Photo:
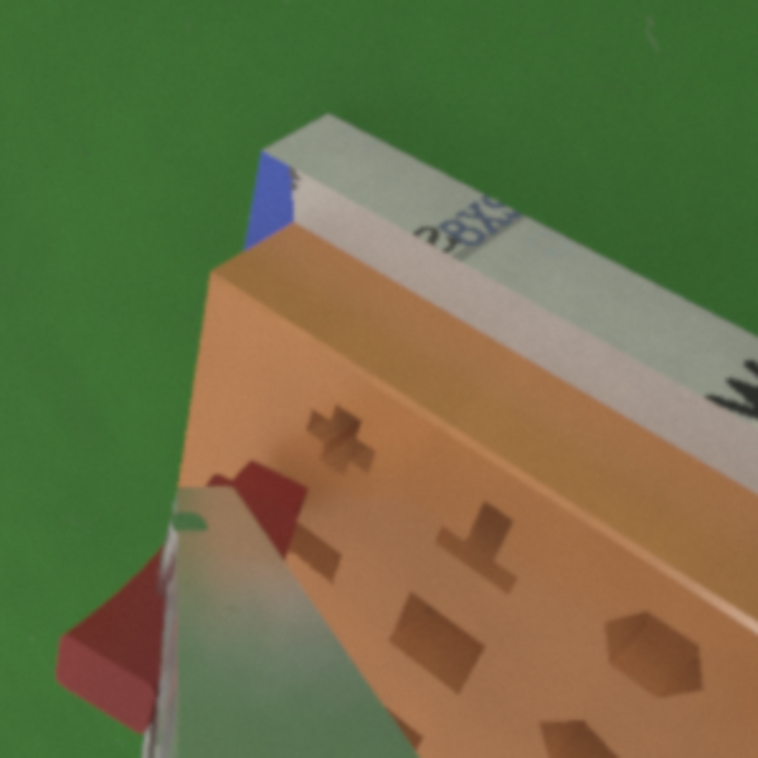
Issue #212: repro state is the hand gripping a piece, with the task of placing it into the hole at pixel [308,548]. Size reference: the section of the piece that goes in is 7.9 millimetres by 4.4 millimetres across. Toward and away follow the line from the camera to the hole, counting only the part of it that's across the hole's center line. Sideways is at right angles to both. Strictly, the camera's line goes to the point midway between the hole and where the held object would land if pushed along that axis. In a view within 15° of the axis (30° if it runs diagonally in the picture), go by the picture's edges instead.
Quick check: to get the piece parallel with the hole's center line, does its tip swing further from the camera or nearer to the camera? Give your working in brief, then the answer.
If it were straight, the piece would be seen about 54° from end-on
It's seen about 45° from end-on
Its back end leans 54 - 45 = 9° nearer to the camera, so its tip points further from the camera
Answer: Nearer
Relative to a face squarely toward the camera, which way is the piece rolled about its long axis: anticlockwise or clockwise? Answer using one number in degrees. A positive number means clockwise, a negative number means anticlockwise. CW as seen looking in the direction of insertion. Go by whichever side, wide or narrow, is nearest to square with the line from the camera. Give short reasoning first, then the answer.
Across its tip, its midline runs from (247, 471) to (305, 501)
Square to the camera, that would run from (251, 465) to (301, 507)
So it's rolled about 18° anticlockwise
Answer: -18
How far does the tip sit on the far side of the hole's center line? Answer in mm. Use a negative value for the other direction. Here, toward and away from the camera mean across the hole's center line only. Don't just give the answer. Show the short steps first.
Tip at (276, 486), hole at (308, 548)
Gap along the axis ≈ 1.1 mm
Pushed straight in, it lands at (282, 481)
Its miss has a component of 21.3 px nearer to the camera
Scale that way ≈ 4.94 px/mm
Offset = 21.3 / 4.94 = 4.3 mm
Answer: -4.3
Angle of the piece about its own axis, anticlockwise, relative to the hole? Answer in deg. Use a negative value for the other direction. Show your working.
Across its tip, its midline runs from (247, 471) to (305, 501)
Matched to the hole, that would run from (247, 471) to (305, 501)
So it's rolled about 0°
Answer: 0
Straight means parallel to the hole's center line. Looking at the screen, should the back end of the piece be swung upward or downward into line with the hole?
upward
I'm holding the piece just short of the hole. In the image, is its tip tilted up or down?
Up
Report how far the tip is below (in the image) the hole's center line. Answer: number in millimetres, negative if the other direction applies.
-8.3
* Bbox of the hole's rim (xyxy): [276, 512, 341, 583]
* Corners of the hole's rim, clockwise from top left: (284, 512), (341, 555), (332, 583), (276, 541)
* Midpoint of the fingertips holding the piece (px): (195, 537)
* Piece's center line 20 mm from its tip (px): (191, 583)
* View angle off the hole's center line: 54 degrees
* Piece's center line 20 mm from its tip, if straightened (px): (158, 572)
